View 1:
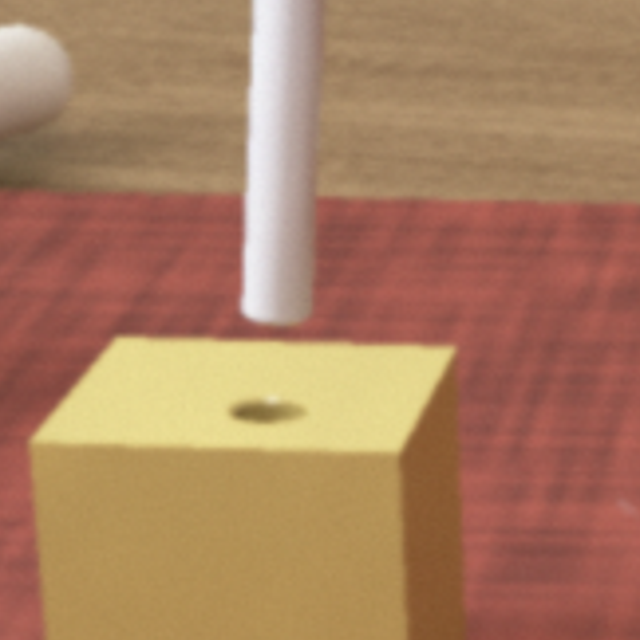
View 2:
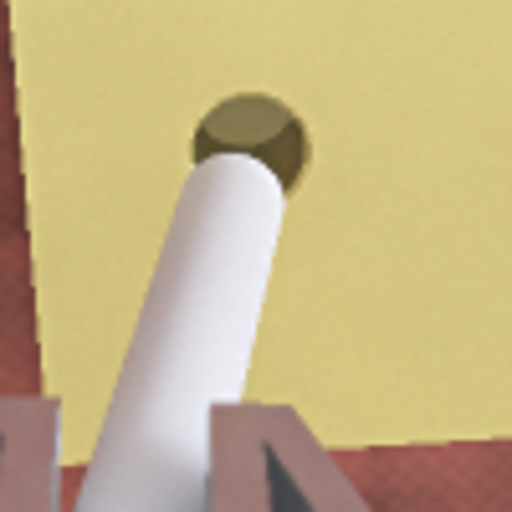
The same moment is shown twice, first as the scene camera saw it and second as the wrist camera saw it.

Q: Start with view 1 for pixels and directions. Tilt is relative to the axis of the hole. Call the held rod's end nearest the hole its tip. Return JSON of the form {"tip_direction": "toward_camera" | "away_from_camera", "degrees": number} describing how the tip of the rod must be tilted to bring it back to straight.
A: {"tip_direction": "toward_camera", "degrees": 3}

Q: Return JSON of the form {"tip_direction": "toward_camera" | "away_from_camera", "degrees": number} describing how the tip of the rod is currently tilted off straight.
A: {"tip_direction": "away_from_camera", "degrees": 3}

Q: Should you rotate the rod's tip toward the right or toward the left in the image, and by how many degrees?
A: Toward the right, 5°

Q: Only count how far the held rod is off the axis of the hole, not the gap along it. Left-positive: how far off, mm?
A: -1 mm

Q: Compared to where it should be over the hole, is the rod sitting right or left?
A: right
